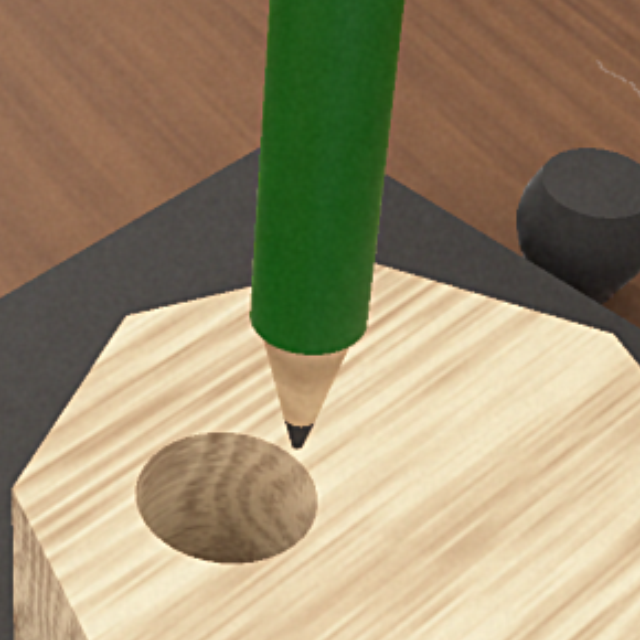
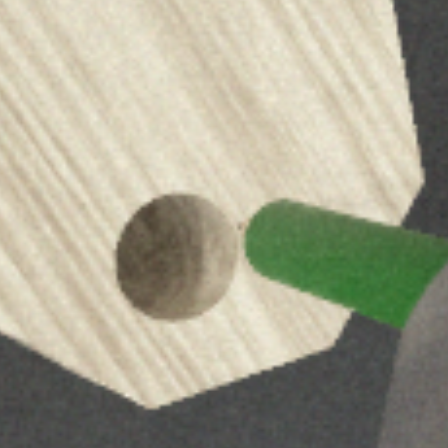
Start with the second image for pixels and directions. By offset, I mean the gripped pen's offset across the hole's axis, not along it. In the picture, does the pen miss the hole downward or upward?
It misses upward in the picture.

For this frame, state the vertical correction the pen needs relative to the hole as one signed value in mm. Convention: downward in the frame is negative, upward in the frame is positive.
-6.2 mm

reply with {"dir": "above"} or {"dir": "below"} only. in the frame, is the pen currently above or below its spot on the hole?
{"dir": "above"}

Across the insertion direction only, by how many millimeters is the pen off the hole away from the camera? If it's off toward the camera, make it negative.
+3.1 mm

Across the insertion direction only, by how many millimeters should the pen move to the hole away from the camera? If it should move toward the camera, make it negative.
-3.1 mm

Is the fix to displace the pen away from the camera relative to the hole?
No

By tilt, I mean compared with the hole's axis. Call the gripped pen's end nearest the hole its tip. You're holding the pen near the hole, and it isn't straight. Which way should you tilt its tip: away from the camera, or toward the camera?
toward

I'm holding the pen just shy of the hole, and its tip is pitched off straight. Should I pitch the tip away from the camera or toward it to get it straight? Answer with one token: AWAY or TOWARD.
TOWARD

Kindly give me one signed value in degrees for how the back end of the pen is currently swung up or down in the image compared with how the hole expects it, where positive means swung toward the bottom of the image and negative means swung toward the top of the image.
+2°
